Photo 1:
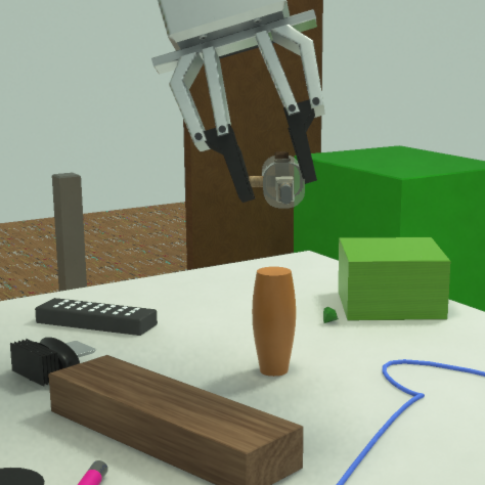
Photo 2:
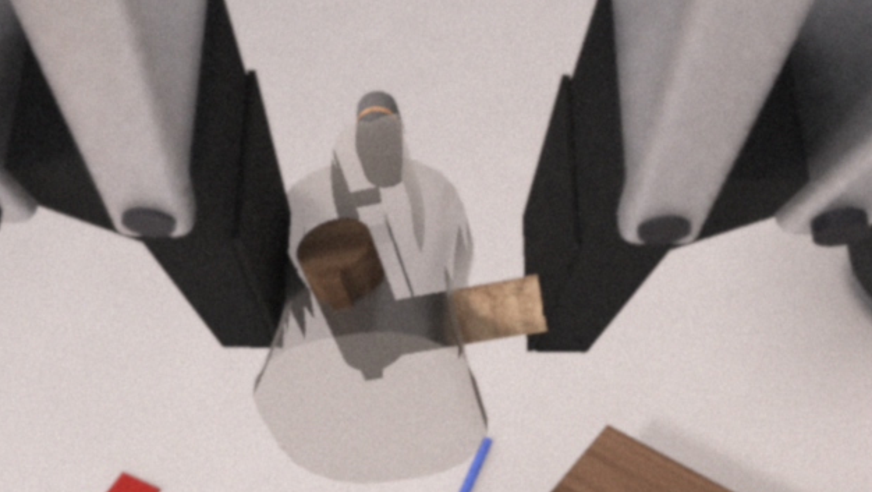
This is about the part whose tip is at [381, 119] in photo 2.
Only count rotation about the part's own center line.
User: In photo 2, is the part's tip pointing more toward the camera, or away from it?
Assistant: Away
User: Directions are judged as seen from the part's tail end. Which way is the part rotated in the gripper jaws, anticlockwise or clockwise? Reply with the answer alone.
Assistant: Anticlockwise
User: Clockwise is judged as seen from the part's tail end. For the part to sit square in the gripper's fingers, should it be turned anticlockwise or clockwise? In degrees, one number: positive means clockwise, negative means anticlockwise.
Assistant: 15
